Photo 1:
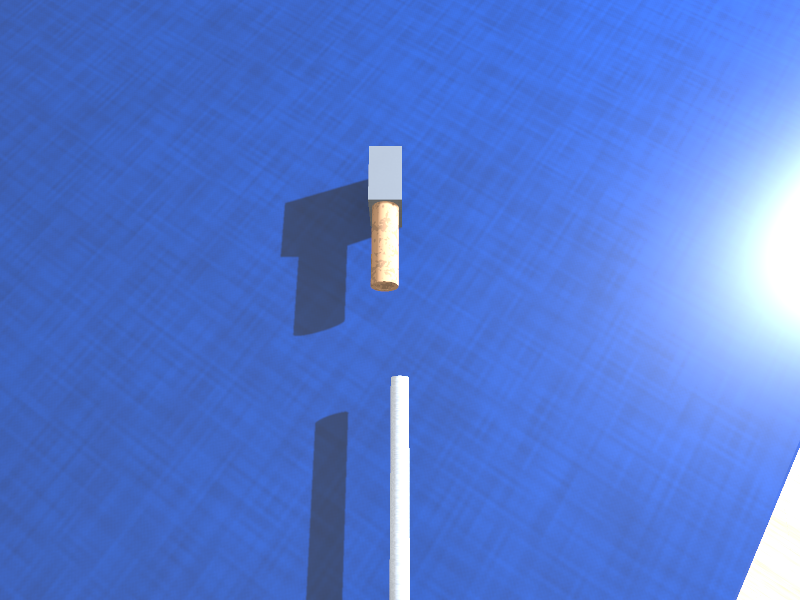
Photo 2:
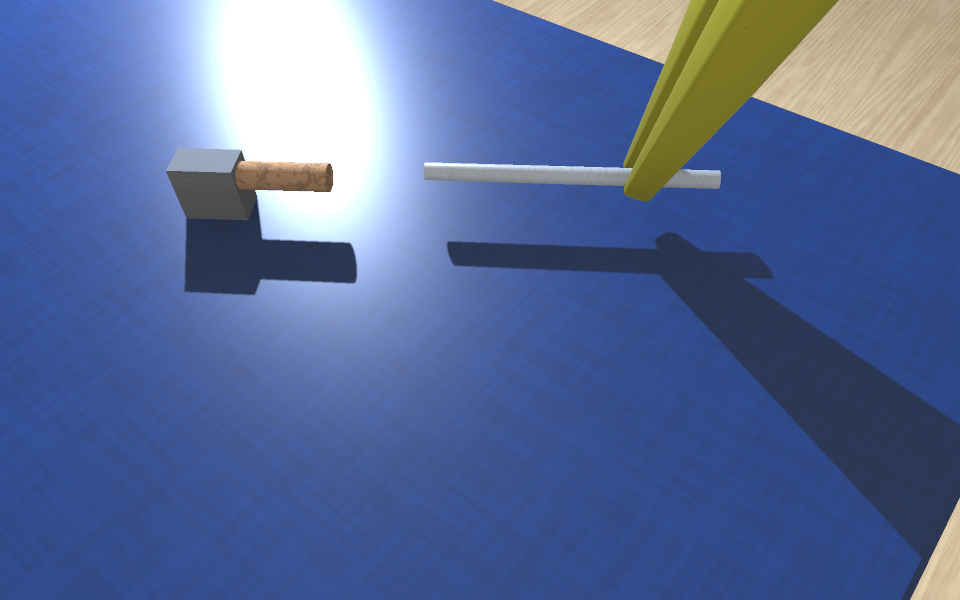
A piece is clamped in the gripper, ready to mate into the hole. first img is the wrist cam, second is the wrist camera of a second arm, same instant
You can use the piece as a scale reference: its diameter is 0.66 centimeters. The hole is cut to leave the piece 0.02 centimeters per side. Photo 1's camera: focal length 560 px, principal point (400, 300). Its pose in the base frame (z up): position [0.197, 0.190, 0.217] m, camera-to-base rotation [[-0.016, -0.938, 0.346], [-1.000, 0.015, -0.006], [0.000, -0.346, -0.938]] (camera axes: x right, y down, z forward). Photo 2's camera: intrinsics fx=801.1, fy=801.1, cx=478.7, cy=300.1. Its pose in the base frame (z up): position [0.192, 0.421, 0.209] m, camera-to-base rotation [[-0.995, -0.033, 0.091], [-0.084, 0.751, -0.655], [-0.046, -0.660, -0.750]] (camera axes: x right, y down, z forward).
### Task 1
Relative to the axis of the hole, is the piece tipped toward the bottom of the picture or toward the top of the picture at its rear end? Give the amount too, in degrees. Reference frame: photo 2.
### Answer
0°
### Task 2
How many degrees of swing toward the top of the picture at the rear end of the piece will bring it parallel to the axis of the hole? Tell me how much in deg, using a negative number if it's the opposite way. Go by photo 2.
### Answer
0
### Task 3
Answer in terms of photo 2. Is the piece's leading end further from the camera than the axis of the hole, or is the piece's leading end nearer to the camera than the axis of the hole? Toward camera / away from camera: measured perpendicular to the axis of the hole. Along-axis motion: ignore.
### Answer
Further
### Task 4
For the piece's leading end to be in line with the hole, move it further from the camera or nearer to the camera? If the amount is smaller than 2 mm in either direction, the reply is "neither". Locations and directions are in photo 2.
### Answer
Nearer
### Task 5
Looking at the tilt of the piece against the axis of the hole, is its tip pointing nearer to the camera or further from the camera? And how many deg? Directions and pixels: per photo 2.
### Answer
0°
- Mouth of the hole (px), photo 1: (384, 286)
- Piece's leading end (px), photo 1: (399, 377)
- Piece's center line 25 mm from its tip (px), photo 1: (399, 448)
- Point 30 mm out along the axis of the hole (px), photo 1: (383, 362)
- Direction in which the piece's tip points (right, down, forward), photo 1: [0.00, -0.94, 0.35]
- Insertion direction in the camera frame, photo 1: [0.00, -0.94, 0.35]
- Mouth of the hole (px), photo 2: (329, 177)
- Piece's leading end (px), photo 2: (425, 171)
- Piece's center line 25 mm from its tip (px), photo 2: (491, 173)
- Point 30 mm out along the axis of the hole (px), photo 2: (408, 180)
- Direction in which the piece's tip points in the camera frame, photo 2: [-0.99, -0.05, 0.10]
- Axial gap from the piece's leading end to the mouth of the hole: 35 mm
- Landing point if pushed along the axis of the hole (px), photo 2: (333, 168)
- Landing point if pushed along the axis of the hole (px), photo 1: (399, 286)
